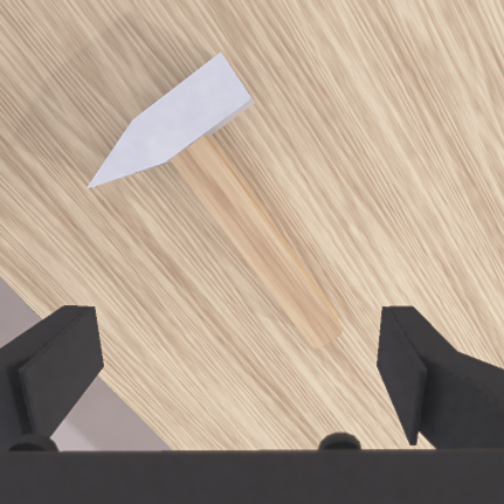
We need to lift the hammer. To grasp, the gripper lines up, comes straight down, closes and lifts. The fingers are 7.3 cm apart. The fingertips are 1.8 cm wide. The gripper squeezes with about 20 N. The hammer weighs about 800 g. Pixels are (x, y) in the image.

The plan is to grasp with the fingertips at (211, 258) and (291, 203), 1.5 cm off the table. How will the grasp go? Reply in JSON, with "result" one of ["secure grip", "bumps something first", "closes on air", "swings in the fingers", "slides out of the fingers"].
{"result": "swings in the fingers"}
